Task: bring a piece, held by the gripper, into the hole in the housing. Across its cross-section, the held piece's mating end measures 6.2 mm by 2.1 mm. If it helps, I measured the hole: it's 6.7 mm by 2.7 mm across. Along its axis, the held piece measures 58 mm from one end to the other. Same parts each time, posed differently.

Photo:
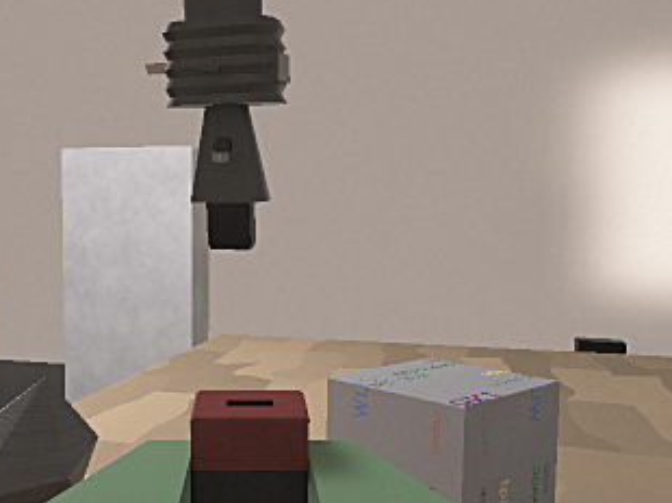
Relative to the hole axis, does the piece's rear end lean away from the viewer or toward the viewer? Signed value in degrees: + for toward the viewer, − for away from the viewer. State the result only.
0
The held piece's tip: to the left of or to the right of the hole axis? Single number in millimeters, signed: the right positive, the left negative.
-2.4
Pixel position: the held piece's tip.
(232, 248)
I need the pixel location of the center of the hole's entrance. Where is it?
(249, 403)

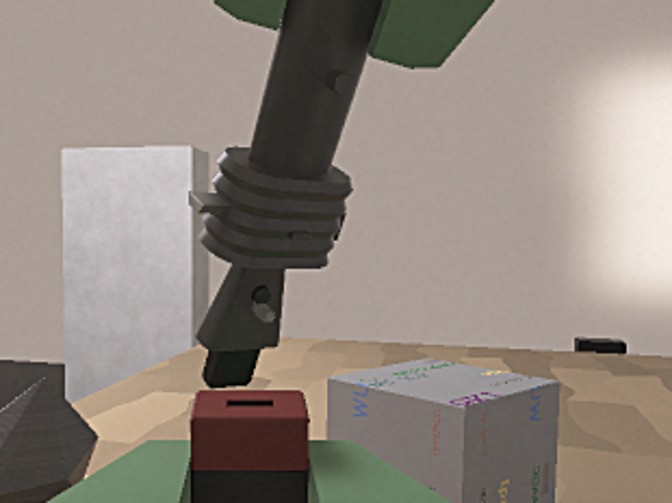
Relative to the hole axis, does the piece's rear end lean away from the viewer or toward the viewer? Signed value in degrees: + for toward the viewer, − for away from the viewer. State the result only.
+15
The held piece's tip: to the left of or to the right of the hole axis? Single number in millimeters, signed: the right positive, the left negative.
-3.3
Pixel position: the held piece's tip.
(225, 382)
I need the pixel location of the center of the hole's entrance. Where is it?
(249, 403)

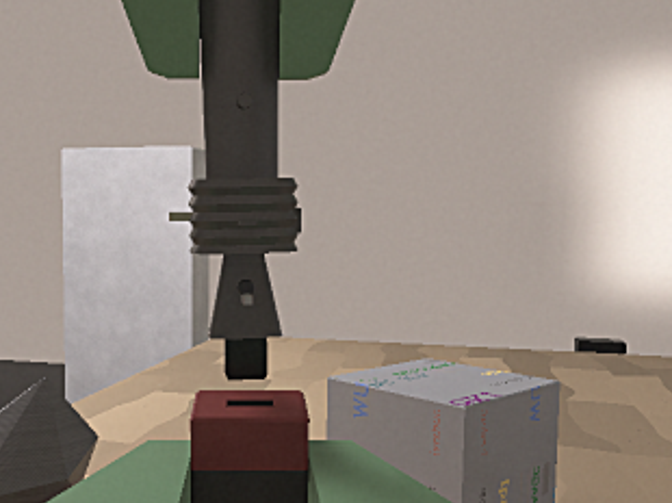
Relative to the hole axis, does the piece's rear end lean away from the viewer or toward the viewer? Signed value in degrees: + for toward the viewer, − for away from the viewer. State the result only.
-3
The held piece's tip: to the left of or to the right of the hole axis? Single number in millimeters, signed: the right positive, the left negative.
-0.5
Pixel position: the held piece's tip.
(246, 378)
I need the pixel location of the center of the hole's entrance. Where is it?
(249, 403)

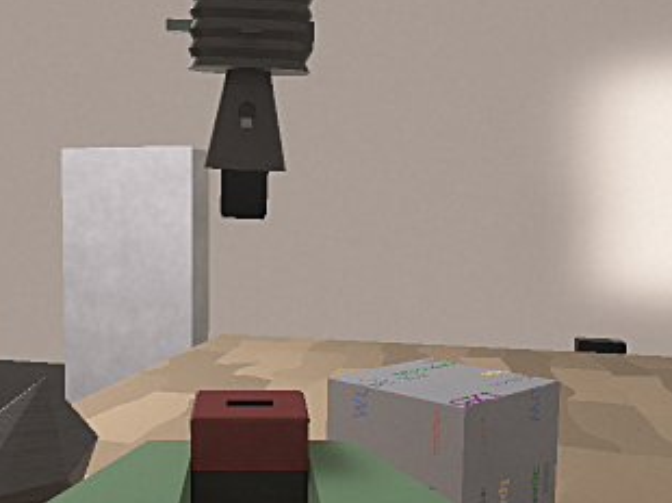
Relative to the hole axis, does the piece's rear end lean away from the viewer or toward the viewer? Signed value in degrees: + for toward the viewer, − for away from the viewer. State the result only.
0
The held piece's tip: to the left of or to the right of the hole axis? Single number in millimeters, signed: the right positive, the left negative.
-1.0
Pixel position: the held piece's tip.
(243, 218)
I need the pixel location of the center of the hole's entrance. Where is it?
(249, 403)

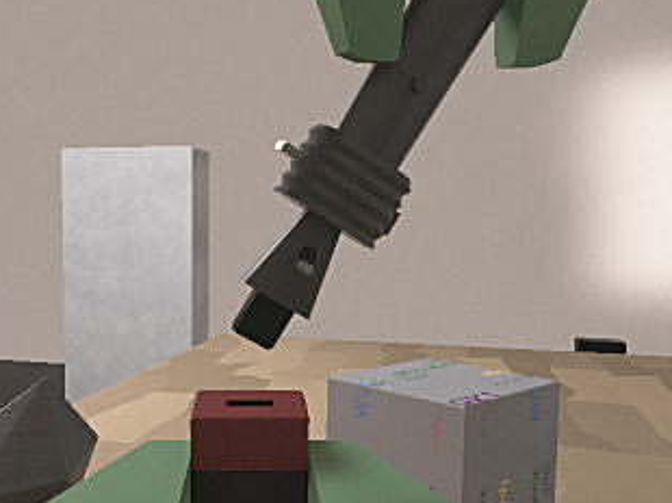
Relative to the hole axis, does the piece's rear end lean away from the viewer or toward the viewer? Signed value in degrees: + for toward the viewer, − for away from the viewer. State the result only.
-6
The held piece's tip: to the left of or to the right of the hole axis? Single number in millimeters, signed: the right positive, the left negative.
0.0
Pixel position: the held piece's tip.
(250, 339)
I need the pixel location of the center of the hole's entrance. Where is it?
(249, 403)

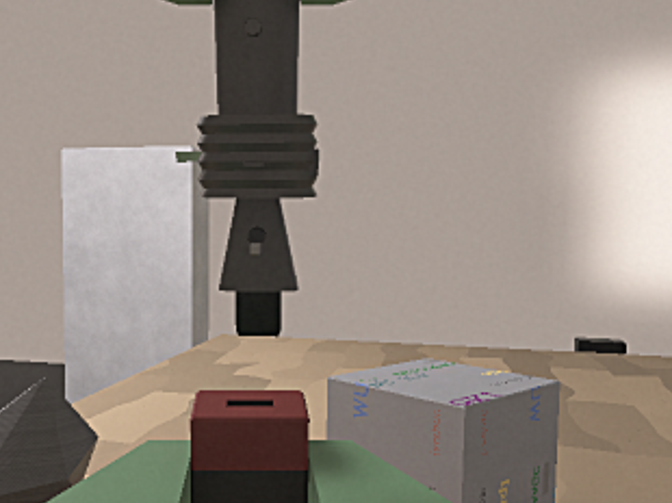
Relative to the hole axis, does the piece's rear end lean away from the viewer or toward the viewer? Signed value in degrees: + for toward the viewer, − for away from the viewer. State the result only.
0
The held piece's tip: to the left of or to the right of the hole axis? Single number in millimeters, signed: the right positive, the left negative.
+1.3
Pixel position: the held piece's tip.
(259, 334)
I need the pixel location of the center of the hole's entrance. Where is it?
(249, 403)

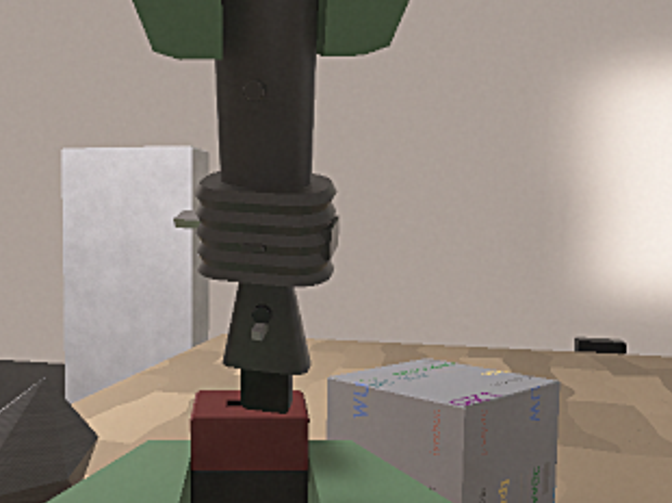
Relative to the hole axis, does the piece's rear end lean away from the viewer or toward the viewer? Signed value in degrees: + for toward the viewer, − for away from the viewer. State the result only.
+12
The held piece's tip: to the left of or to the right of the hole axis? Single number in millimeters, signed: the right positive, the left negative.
+2.3
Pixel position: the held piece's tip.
(266, 407)
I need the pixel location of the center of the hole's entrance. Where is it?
(249, 403)

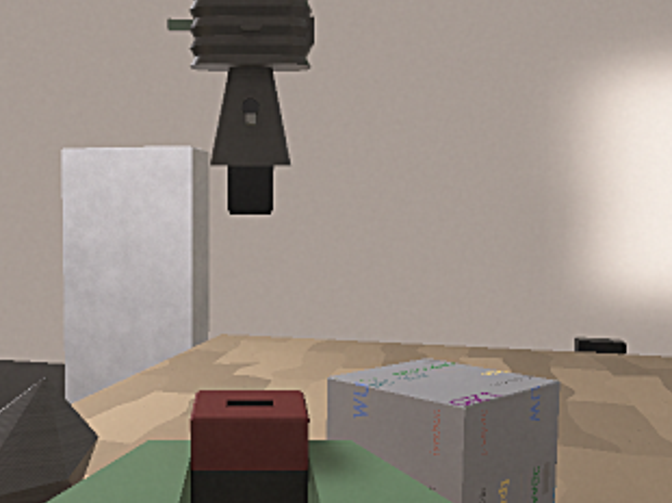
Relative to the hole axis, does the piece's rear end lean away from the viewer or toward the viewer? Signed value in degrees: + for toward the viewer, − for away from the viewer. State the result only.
0
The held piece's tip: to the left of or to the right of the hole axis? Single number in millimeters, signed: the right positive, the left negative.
0.0
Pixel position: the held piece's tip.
(250, 213)
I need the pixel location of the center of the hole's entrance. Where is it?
(249, 403)
